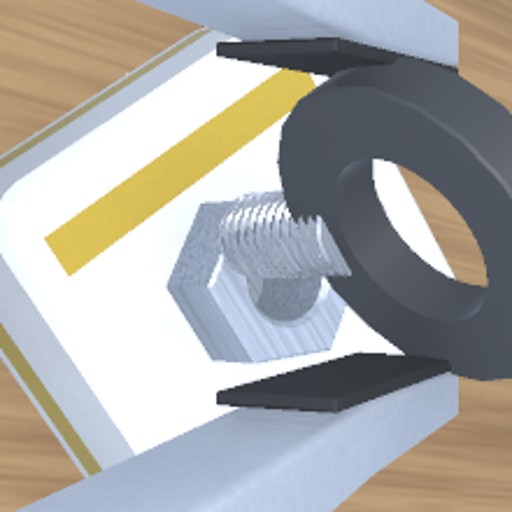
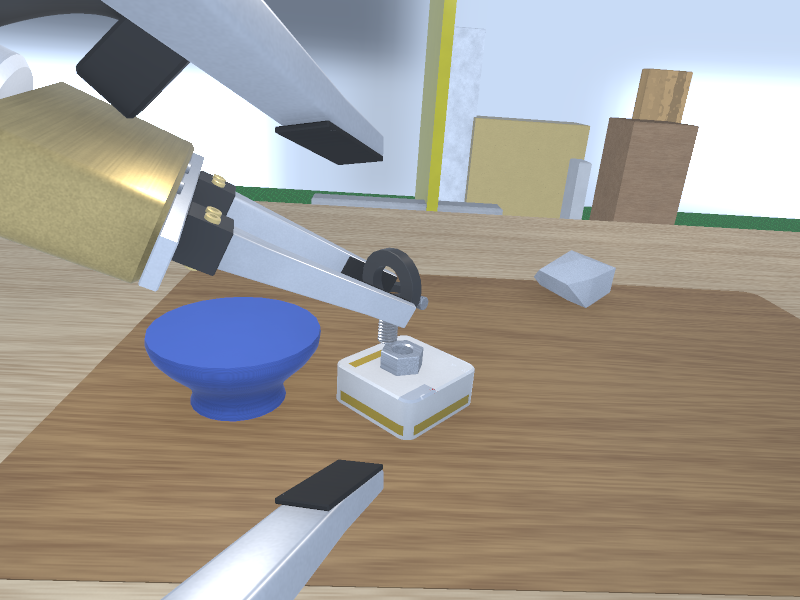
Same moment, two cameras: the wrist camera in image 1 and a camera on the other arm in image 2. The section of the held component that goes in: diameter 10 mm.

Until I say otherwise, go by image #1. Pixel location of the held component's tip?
(252, 235)
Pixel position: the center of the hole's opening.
(289, 277)
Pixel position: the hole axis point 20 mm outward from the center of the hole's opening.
(397, 276)
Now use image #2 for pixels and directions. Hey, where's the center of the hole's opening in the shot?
(402, 348)
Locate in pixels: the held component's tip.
(387, 340)
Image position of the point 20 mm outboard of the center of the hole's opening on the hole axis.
(405, 311)
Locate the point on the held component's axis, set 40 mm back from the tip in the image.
(392, 264)
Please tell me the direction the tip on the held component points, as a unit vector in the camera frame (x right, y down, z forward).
[-0.07, 0.93, 0.36]
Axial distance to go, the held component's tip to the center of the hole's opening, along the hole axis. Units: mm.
2.7 mm
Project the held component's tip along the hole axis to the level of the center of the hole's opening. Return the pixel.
(387, 345)
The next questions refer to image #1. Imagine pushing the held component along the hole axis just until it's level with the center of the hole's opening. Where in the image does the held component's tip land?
(240, 236)
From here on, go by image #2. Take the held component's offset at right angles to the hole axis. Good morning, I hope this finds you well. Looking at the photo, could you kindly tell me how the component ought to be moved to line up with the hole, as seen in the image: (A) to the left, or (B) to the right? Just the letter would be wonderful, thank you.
B
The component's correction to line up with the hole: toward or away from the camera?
Toward
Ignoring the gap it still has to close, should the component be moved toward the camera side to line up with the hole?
Yes
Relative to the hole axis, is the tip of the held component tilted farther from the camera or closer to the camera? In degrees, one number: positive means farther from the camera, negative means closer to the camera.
-0.3
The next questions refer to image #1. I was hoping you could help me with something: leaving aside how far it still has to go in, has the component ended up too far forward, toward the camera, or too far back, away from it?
forward
